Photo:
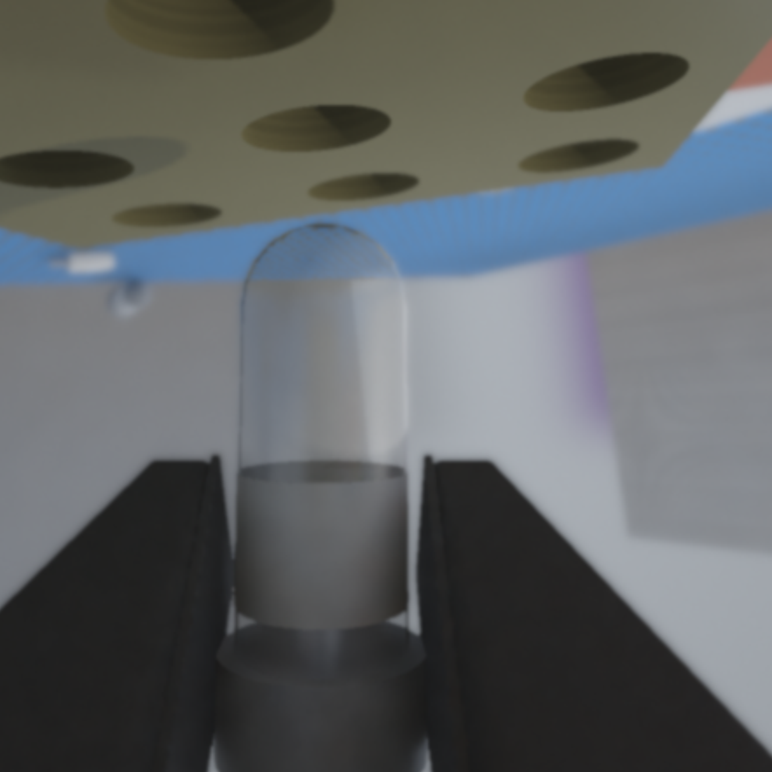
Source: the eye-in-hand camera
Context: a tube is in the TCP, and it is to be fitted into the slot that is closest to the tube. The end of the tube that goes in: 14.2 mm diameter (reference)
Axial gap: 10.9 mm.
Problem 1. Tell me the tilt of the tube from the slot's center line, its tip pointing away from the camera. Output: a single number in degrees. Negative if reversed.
-1
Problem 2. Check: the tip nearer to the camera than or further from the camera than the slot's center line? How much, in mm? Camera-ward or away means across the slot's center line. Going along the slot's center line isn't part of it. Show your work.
Tip at (323, 225), slot at (316, 130)
Gap along the axis ≈ 10.9 mm
Pushed straight in, it lands at (311, 104)
Its miss has a component of 26.1 px nearer to the camera
Scale that way ≈ 3.41 px/mm
Offset = 26.1 / 3.41 = 7.7 mm
=> 7.7 mm nearer
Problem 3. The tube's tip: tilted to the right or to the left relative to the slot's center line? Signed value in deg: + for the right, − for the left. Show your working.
Tip at (323, 225)
30 mm back along its center line: (322, 589)
If it were straight, that would be at (359, 589)
The difference has a component of 37.8 px to the left
At about 12.36 px/mm, that's 37.8 / 12.36 = 3.1 mm
Its back end leans asin(3.1 / 30) = 6° that way, so its tip points to the right
=> 6
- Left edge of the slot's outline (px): (241, 137)
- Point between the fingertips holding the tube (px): (323, 516)
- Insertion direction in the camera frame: [-0.10, -0.98, 0.15]
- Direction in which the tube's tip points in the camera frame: [0.00, -0.99, 0.13]
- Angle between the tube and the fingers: 49°
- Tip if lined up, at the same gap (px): (327, 239)
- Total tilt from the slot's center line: 6°
